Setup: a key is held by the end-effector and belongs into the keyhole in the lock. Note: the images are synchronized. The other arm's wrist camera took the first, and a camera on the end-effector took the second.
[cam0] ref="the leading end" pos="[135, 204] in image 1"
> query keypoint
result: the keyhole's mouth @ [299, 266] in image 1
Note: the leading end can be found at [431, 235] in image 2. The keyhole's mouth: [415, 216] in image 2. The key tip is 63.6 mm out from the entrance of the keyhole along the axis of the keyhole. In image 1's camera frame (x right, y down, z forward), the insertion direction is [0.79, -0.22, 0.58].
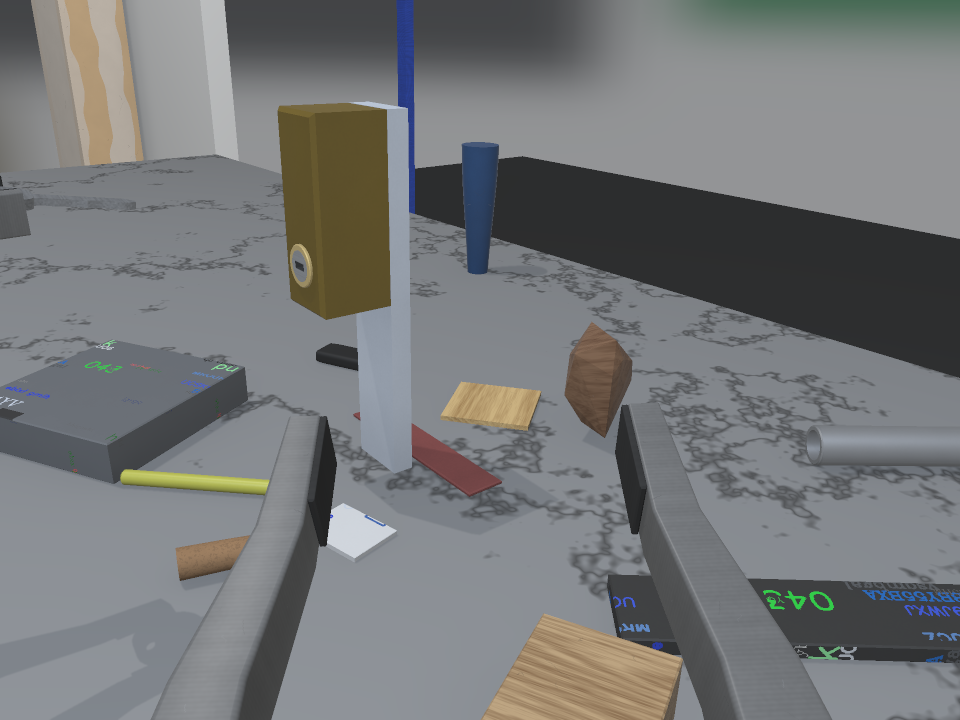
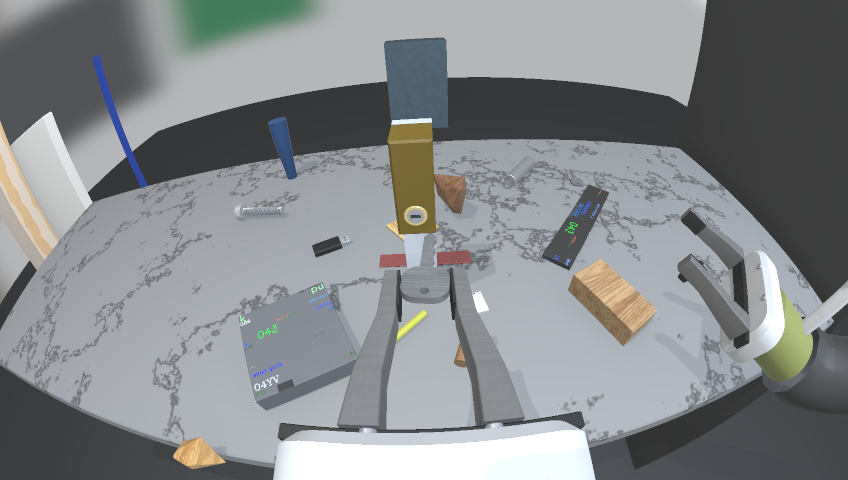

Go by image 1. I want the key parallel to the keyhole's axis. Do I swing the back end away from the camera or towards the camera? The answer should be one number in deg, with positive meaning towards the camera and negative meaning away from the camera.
+2
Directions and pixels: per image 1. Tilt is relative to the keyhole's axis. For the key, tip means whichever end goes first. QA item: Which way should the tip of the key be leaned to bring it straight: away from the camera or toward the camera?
The tip should be leaned 2° away from the camera.
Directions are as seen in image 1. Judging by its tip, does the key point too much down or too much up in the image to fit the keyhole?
down
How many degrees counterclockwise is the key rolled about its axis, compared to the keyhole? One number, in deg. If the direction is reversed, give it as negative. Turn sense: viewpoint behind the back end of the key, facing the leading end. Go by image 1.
-1
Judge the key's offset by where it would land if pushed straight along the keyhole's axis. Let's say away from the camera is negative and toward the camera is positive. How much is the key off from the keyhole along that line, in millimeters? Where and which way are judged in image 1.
+20.3 mm
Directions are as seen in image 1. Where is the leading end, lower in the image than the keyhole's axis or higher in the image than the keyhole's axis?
Higher
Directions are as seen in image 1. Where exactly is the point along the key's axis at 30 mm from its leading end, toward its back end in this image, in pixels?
[33, 199]
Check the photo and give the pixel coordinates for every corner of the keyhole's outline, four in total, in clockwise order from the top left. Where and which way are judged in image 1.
[295, 260], [303, 264], [304, 272], [295, 267]
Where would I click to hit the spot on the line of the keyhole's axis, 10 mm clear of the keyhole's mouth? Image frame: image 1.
[276, 270]
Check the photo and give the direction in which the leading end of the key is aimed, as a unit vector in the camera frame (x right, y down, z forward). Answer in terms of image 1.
[0.82, -0.06, 0.57]
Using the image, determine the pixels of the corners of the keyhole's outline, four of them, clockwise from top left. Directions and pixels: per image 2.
[410, 215], [420, 214], [420, 217], [410, 218]
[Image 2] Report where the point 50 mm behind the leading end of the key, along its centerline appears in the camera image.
[423, 298]
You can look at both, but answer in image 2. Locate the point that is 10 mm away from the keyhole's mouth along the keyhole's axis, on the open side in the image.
[415, 224]
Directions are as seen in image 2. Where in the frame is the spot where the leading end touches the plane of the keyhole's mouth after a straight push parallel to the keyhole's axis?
[429, 176]
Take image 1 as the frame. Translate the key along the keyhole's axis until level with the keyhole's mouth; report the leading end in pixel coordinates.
[308, 186]
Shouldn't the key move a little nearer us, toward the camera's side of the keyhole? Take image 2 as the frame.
No
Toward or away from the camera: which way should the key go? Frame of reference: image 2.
Away from the camera
